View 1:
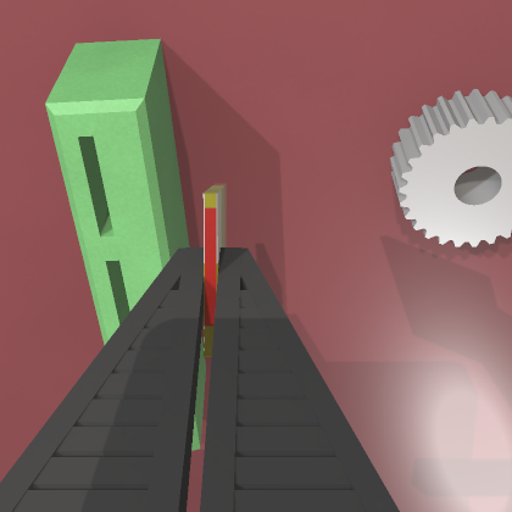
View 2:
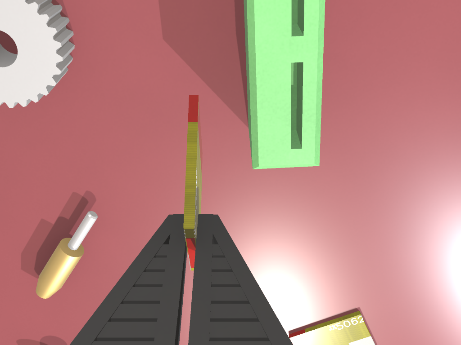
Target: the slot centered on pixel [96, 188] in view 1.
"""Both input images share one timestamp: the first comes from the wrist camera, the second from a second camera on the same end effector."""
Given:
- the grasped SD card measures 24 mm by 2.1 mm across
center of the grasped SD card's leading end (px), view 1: (221, 246)
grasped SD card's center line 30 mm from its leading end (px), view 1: (211, 273)
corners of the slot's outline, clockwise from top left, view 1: (77, 136), (93, 136), (114, 236), (100, 236)
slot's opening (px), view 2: (296, 107)
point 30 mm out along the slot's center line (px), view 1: (65, 287)
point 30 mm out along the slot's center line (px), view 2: (313, 158)
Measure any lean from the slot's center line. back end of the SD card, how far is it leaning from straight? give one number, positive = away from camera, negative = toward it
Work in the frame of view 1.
-31°
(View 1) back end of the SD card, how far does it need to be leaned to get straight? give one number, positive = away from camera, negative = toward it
+31°
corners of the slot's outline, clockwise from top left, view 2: (291, 62), (303, 62), (301, 148), (290, 149)
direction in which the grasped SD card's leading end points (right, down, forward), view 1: [0.00, -0.04, 1.00]
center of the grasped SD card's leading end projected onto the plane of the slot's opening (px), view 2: (199, 100)
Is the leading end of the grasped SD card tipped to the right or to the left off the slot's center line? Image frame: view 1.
right
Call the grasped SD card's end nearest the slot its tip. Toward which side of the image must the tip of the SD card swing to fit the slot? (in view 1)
Left
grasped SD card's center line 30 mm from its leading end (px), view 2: (192, 242)
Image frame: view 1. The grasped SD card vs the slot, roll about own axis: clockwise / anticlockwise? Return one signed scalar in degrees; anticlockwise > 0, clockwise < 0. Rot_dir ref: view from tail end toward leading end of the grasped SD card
-3
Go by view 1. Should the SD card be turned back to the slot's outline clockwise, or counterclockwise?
counterclockwise
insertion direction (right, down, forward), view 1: [0.00, -0.56, 0.83]
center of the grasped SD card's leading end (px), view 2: (196, 125)
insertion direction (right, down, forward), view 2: [0.00, -0.48, 0.88]
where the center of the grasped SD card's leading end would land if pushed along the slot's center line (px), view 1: (224, 196)
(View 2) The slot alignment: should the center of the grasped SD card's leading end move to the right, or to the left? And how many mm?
right, 25.8 mm
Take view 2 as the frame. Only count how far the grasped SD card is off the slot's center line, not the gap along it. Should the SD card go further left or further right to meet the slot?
right
